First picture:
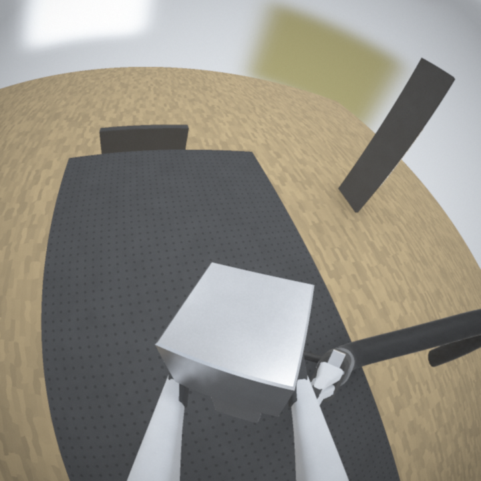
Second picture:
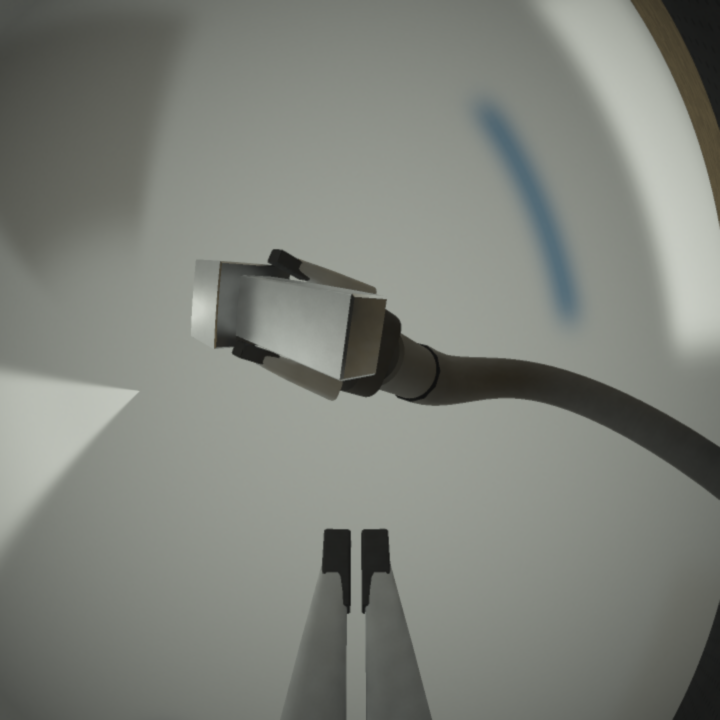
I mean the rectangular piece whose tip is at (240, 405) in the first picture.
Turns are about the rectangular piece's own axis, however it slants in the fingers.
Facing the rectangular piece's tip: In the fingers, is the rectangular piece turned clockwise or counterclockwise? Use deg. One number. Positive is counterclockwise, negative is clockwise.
+19
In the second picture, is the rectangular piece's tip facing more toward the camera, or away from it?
Toward
